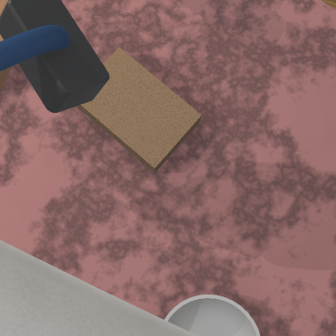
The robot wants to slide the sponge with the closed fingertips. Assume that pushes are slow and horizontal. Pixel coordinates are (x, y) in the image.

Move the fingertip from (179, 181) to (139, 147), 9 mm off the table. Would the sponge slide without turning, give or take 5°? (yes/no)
no
